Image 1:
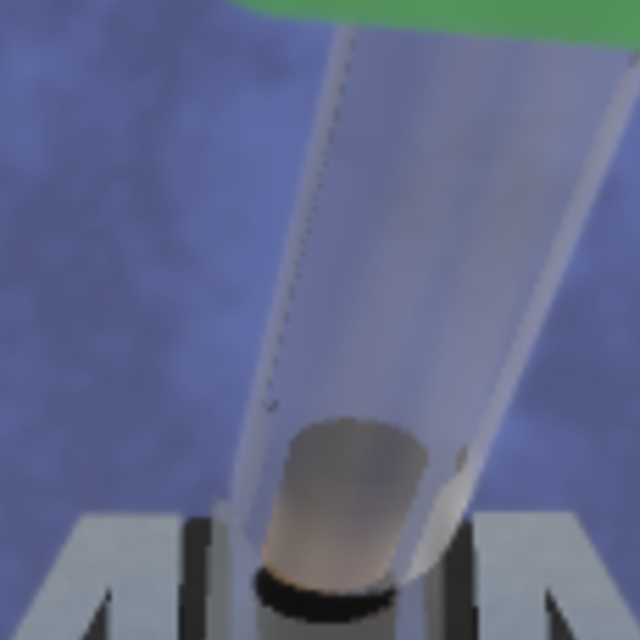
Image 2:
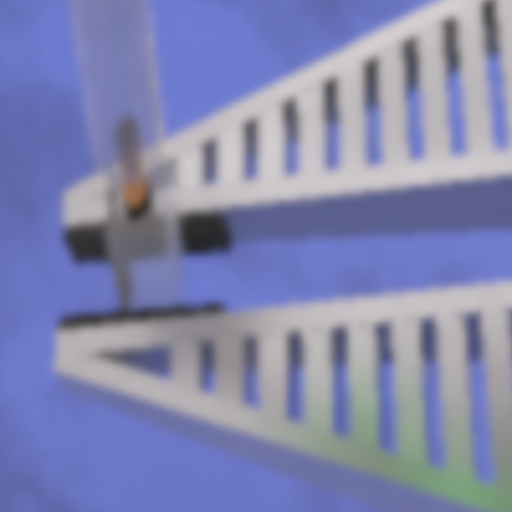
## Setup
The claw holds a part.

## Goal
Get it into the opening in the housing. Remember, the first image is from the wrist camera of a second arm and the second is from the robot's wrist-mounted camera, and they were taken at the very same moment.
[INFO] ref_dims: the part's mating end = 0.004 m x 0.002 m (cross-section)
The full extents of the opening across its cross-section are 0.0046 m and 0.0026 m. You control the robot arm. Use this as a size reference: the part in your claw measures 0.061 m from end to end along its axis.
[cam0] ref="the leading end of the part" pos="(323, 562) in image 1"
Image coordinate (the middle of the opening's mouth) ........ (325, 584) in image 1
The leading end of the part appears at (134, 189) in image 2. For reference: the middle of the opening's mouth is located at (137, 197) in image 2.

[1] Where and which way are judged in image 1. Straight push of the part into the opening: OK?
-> No. Swing the part's rear end 7 deg left, pivoting on its tip. Then push it straight in.
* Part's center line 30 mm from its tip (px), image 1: (479, 80)
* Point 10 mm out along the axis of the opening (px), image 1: (323, 461)
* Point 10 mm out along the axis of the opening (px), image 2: (128, 144)
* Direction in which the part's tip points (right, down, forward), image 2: [0.00, 0.71, 0.70]
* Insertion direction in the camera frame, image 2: [-0.01, 0.62, 0.78]
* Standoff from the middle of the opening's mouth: 1.6 mm
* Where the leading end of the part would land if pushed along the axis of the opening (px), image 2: (136, 197)
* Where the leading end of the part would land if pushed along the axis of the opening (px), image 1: (324, 580)
